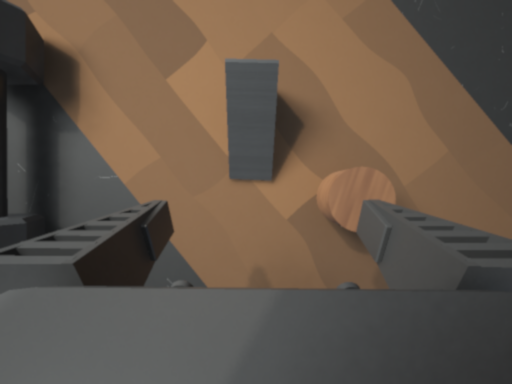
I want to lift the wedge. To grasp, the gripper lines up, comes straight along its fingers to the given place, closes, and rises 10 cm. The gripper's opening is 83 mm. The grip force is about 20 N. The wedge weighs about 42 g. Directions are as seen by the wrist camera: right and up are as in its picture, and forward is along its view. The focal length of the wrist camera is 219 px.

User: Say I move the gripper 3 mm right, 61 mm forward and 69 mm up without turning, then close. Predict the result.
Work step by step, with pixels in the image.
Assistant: Open fingertips: (208, 112) and (323, 110)
Their height above the table: 9 mm
Way in: clear.
The fingers overlap it by 19 mm from their tips.
Width at the pads: 31 mm
Once gripped, the pads press on it head-on.
Weight: about 42 g
Center of mass: (252, 115)
The pads can hold that.
Answer: It's held firmly, and lifts cleanly.

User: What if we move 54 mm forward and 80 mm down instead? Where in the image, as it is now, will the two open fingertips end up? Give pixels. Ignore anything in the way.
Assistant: (201, 322) and (321, 324)

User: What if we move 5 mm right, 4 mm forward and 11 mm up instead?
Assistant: (185, 192) and (365, 191)

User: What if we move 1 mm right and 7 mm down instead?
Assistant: (173, 232) and (361, 232)

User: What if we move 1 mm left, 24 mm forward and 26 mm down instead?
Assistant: (185, 258) and (335, 259)
